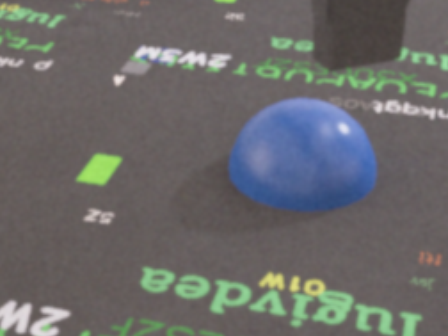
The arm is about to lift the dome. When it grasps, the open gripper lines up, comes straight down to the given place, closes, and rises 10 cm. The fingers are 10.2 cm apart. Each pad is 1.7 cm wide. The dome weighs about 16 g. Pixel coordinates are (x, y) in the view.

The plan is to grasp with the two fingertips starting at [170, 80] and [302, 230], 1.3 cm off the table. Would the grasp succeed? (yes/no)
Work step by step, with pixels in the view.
Way in: clear.
The fingers overlap it by 0.4 cm from their tips.
They only catch its edge, so the first finger pushes it aside.
Answer: no
